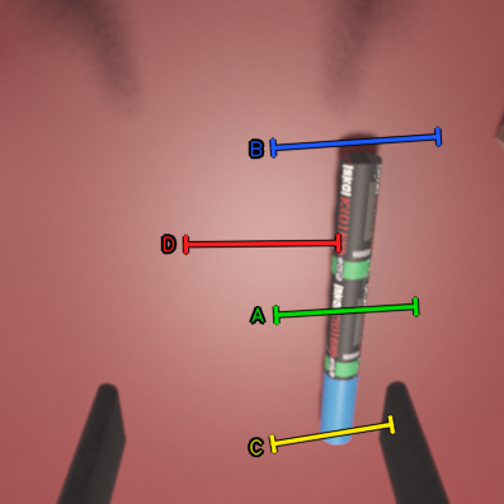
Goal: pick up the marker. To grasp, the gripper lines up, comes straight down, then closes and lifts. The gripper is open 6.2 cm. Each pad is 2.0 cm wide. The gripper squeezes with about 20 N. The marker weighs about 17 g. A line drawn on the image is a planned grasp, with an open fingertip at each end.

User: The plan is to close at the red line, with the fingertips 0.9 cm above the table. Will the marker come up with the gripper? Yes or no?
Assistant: No
